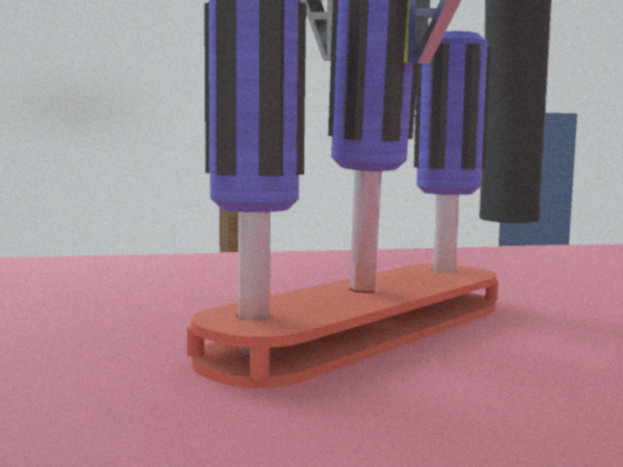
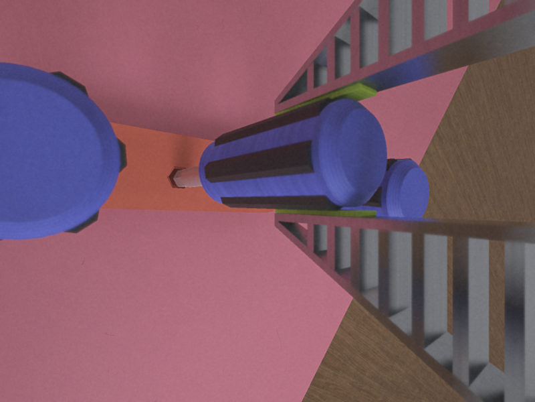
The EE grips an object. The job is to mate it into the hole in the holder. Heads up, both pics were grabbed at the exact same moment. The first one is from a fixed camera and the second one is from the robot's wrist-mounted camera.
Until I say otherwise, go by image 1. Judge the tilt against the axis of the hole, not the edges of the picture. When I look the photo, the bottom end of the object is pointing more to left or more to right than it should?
left
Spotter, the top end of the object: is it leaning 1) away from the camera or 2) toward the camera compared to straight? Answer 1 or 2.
2
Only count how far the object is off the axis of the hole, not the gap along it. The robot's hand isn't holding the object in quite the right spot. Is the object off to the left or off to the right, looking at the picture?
It's off to the left.
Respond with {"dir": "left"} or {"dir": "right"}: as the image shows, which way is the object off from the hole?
{"dir": "left"}
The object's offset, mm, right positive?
-1.1 mm
